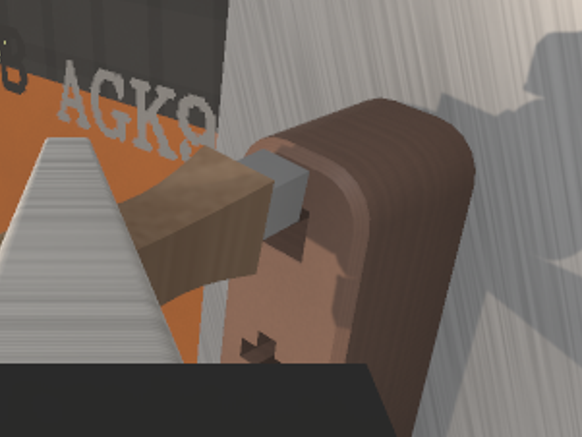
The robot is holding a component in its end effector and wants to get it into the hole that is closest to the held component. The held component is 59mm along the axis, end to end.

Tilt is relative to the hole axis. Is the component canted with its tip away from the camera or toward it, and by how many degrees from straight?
Tip away from the camera, 4°

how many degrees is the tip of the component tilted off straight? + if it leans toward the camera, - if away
-4°

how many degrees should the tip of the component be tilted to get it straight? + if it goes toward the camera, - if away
+4°

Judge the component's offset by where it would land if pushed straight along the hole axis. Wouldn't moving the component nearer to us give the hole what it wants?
No

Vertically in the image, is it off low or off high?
High

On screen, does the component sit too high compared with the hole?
Yes

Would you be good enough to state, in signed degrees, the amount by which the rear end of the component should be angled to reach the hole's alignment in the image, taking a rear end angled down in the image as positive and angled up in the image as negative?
-3°

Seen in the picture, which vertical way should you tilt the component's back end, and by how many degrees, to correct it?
Up, 3°
